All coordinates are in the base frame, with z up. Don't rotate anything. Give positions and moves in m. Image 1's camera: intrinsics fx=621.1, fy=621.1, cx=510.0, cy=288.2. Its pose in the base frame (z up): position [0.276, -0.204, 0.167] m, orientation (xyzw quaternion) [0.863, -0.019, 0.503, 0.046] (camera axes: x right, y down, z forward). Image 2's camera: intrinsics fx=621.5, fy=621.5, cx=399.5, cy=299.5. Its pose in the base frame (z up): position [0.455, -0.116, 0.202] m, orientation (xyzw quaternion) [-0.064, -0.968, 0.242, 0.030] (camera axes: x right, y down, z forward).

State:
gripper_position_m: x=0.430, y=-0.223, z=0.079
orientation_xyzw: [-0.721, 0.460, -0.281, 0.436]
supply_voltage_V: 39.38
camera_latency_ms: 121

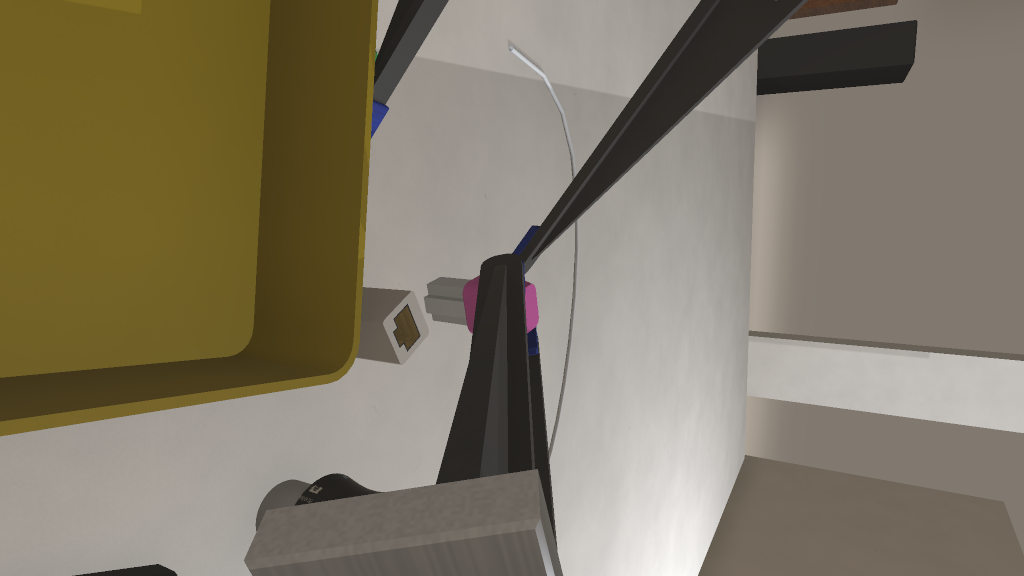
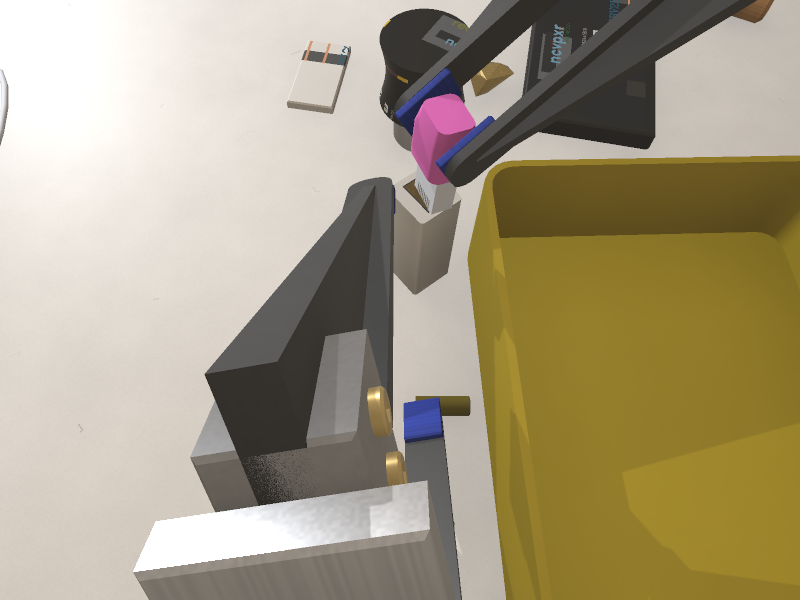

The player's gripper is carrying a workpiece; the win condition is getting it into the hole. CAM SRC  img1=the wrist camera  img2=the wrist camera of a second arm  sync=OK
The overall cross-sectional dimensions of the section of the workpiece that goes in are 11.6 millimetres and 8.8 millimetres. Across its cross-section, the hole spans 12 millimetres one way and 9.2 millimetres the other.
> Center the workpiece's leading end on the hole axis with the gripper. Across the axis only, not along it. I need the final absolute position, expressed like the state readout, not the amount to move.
x=0.430, y=-0.233, z=0.079
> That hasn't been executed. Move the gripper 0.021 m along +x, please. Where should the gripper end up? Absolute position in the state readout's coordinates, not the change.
x=0.451, y=-0.223, z=0.079
